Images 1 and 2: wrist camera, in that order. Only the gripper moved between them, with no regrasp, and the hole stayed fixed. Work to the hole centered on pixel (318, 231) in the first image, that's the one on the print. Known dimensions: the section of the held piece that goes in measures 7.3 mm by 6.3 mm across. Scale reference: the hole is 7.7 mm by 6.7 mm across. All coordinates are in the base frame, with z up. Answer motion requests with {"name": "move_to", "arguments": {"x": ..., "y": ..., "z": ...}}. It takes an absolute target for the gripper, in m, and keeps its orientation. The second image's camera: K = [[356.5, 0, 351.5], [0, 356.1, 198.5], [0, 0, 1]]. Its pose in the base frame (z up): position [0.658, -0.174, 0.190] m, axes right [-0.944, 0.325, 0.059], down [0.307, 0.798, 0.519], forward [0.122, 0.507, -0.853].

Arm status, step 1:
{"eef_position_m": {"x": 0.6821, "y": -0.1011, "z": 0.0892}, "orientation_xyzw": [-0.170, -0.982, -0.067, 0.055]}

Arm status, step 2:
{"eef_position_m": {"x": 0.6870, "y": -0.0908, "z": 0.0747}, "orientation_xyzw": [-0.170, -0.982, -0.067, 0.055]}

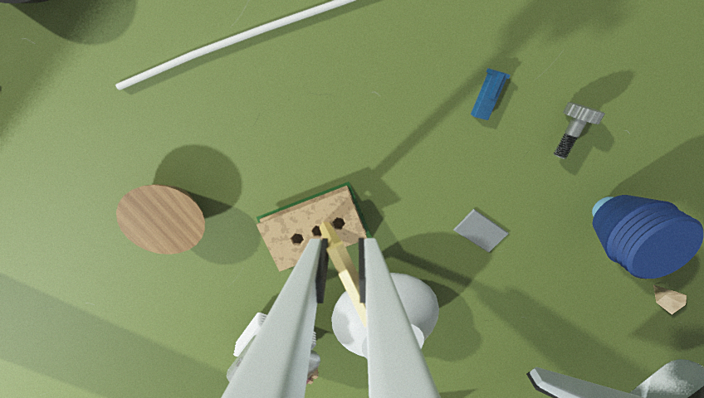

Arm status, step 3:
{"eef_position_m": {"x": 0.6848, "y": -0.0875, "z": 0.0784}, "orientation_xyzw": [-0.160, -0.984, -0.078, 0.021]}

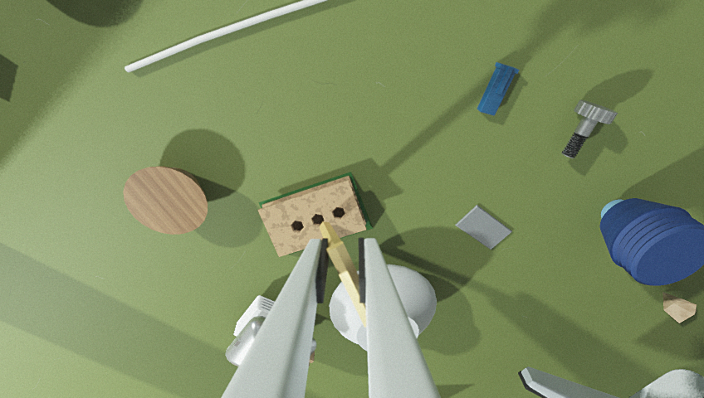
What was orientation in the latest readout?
[-0.160, -0.984, -0.078, 0.021]

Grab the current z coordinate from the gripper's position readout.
0.0784 m

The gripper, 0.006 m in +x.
{"name": "move_to", "arguments": {"x": 0.6908, "y": -0.0875, "z": 0.0784}}
